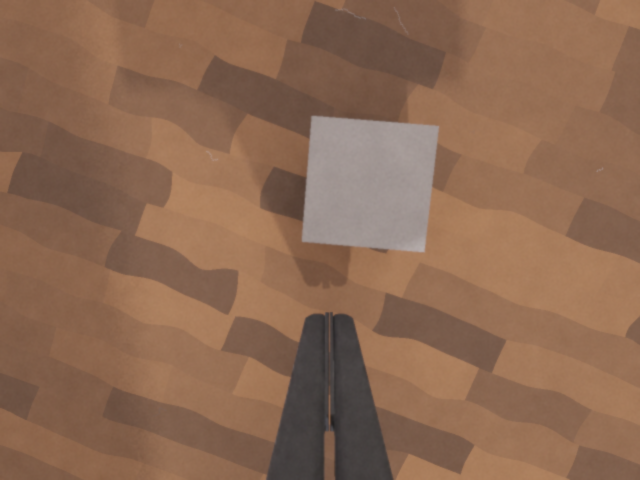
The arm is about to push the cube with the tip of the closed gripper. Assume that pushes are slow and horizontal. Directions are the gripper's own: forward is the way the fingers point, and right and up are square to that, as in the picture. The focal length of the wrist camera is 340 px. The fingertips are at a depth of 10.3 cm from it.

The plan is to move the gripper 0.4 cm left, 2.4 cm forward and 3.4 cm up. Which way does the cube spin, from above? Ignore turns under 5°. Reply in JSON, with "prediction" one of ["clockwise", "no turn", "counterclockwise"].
{"prediction": "clockwise"}
